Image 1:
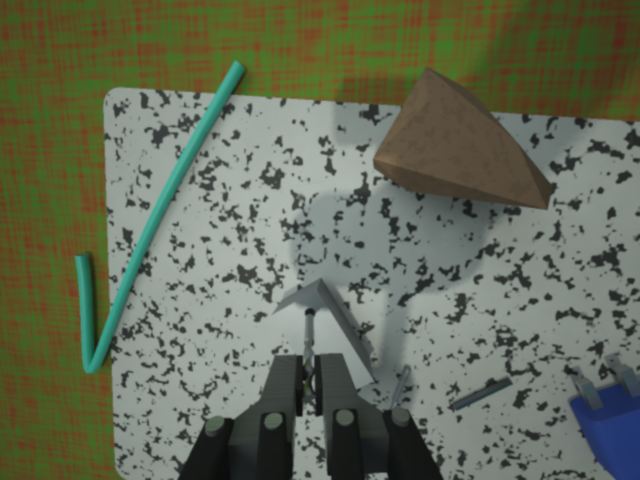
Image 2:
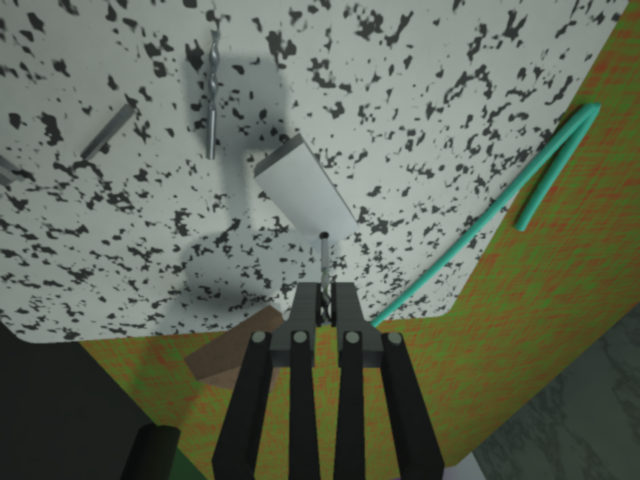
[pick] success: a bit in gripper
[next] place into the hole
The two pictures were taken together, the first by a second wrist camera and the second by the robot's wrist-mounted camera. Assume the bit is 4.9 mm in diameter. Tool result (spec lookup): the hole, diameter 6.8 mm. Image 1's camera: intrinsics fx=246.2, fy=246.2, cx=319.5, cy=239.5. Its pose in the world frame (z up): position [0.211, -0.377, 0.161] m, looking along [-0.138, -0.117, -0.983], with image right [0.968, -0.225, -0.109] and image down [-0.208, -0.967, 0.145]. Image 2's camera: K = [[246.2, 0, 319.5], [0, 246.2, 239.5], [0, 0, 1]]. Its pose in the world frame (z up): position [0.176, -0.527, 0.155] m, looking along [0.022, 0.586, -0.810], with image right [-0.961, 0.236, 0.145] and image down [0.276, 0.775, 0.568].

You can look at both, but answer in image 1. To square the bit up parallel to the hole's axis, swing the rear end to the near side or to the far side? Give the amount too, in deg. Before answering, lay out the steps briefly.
Leading end at [309, 317]
50 mm back along its center line: [309, 377]
If it were straight, that would be at [288, 380]
The difference has a component of 8.3 px to the near side
At about 2.44 px/mm, that's 8.3 / 2.44 = 3.4 mm
Its rear end leans asin(3.4 / 50) = 4° that way, so its leading end points to the far side
Answer: far side, 4 degrees
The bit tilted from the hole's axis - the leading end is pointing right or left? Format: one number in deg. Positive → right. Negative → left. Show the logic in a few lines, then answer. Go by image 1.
Leading end at [309, 317]
50 mm back along its center line: [309, 377]
If it were straight, that would be at [288, 380]
The difference has a component of 18.5 px right
At about 2.76 px/mm, that's 18.5 / 2.76 = 6.7 mm
Its rear end leans asin(6.7 / 50) = 8° that way, so its leading end points left
Answer: -8
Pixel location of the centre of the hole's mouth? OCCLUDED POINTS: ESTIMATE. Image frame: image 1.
[310, 313]
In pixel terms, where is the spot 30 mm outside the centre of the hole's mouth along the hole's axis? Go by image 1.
[300, 341]
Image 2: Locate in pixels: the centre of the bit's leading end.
[324, 241]
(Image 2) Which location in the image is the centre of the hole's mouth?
[324, 235]
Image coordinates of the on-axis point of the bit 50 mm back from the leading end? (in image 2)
[326, 305]
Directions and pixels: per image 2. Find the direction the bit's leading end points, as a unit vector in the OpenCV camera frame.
[0.00, -0.59, 0.80]
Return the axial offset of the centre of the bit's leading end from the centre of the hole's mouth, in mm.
5.9 mm
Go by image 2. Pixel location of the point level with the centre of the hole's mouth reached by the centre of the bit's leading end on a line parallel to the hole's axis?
[323, 235]
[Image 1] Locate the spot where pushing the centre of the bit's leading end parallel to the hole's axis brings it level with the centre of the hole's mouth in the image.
[311, 313]
